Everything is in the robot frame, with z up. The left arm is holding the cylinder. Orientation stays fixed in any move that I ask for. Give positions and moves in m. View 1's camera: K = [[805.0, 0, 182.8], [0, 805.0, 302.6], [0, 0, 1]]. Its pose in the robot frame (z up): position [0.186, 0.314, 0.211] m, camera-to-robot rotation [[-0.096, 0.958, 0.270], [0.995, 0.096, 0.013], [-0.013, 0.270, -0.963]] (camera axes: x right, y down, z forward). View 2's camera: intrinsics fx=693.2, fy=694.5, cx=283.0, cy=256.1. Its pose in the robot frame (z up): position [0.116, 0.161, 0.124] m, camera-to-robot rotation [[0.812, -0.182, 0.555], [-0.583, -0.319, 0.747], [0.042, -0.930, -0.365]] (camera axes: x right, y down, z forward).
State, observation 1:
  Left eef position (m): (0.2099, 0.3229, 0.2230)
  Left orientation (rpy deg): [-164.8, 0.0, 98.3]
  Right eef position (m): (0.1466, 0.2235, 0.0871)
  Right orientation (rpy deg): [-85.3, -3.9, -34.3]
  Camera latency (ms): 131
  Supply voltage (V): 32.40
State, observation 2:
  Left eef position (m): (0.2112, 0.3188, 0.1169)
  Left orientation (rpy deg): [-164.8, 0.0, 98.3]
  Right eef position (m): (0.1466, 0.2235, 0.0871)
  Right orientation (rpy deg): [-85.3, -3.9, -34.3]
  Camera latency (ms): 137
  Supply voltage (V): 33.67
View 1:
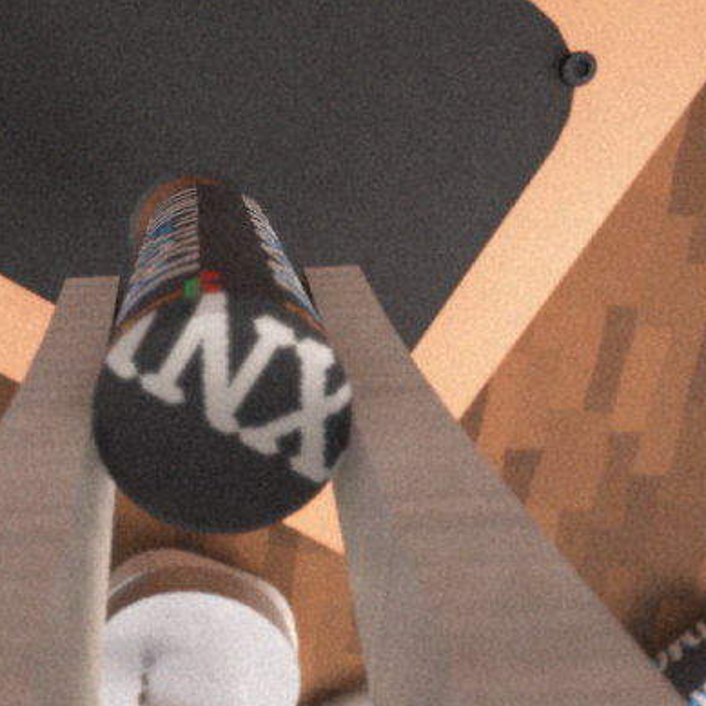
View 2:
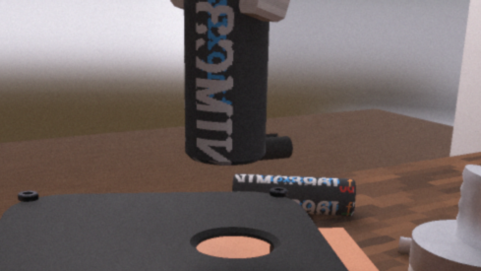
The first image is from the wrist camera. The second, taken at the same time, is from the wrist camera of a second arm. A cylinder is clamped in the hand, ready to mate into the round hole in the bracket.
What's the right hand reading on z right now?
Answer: 0.0871 m
